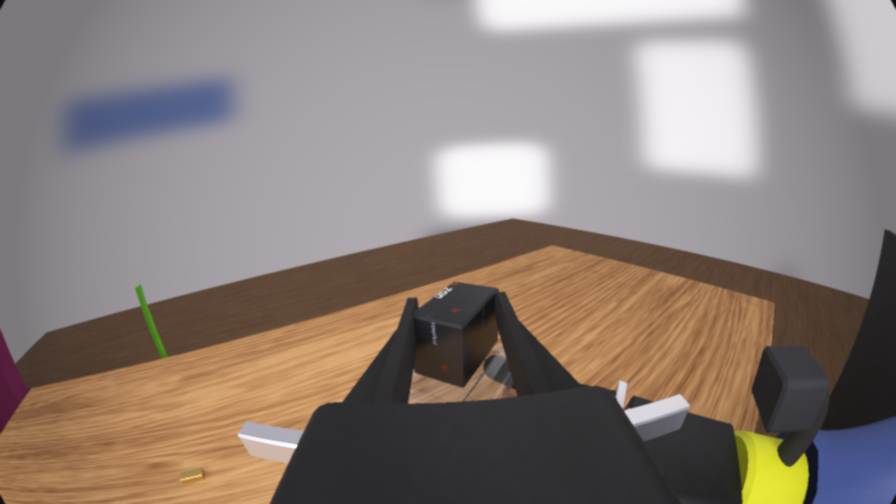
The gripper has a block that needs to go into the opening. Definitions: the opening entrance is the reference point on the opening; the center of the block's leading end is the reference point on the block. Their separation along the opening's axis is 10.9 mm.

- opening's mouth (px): (455, 368)
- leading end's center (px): (459, 358)
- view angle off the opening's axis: 54.0 degrees
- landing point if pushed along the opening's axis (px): (460, 376)
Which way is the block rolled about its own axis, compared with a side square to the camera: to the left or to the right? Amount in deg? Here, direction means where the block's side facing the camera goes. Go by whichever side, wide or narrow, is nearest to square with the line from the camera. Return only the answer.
27.5 degrees left
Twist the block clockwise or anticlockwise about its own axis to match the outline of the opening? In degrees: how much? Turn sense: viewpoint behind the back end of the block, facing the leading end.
0.7 degrees clockwise
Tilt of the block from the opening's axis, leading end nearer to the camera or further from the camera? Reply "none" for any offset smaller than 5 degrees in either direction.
none
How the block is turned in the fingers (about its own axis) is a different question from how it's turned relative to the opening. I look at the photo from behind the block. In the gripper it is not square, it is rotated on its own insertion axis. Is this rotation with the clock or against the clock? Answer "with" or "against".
with
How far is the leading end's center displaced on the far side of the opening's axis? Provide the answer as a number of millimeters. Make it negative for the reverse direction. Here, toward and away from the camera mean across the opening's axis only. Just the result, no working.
-7
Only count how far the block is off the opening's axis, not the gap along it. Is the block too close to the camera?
Yes.
